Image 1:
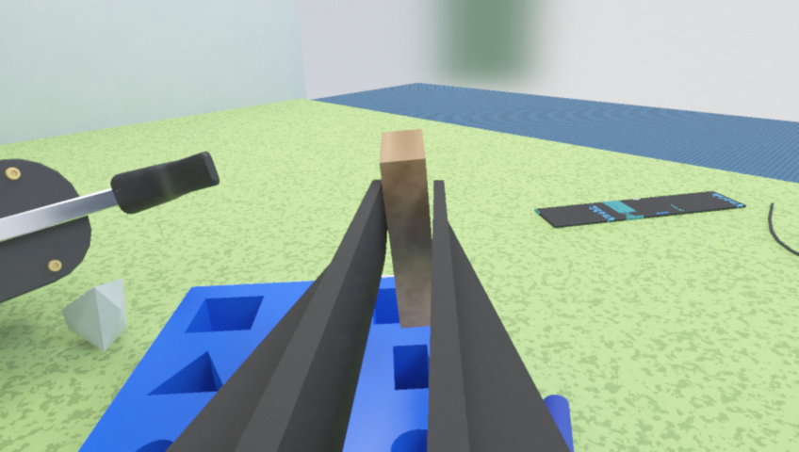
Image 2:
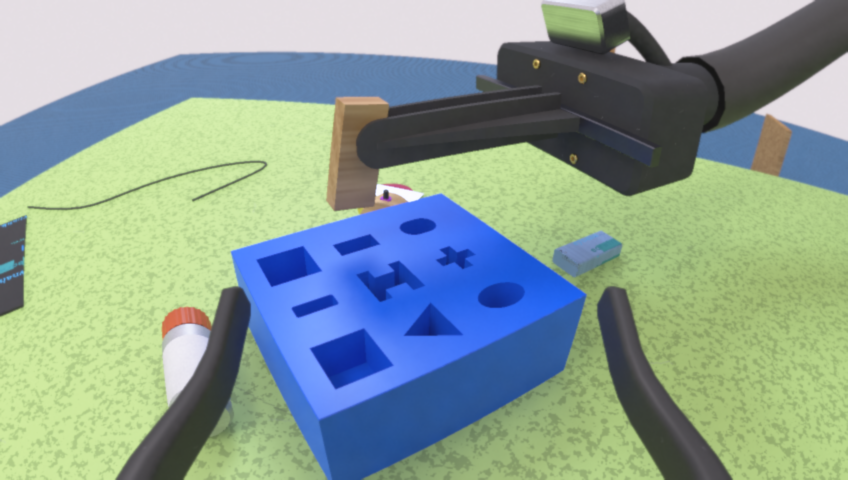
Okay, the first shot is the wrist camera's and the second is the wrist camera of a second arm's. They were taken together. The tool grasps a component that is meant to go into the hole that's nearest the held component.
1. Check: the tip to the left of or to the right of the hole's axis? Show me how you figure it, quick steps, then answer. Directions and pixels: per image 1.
Tip at (418, 303), hole at (411, 365)
Gap along the axis ≈ 19.9 mm
Pushed straight in, it lands at (419, 363)
Its miss has a component of 8.2 px to the right
Scale that way ≈ 3.5 px/mm
Offset = 8.2 / 3.5 = 2.3 mm
Answer: Right

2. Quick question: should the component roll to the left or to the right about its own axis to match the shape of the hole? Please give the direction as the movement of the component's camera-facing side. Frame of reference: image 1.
Right

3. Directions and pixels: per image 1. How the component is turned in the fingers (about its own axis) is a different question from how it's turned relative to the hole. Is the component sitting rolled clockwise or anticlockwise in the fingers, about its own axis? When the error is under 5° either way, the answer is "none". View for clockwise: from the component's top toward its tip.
none

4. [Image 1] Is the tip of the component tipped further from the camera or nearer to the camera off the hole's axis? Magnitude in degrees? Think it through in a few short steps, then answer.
If it were straight, the component would be seen about 58° from end-on
It's seen about 51° from end-on
Its top leans 58 - 51 = 7° nearer to the camera, so its tip points further from the camera
Answer: Further, 7°

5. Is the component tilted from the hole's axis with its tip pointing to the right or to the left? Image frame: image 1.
Right

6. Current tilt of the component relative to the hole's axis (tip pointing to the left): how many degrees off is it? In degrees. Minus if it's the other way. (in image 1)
-4

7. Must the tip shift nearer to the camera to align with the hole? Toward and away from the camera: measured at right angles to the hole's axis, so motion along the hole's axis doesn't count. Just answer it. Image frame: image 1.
Yes

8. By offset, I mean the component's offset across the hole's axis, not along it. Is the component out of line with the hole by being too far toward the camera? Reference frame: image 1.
No

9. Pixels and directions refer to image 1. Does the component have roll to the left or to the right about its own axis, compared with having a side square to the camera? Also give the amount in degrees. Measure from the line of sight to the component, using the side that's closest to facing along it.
Left, 2°
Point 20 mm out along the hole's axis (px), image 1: (409, 305)
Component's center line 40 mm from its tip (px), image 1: (404, 168)
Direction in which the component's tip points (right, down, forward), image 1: [0.09, 0.86, 0.50]
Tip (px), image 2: (350, 203)
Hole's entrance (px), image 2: (356, 244)
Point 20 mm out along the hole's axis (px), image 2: (354, 205)
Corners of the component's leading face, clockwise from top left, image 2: (326, 200), (365, 196), (374, 206), (334, 211)
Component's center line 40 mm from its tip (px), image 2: (360, 115)
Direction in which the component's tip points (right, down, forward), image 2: [-0.17, 0.84, 0.51]
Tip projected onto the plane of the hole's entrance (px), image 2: (352, 242)
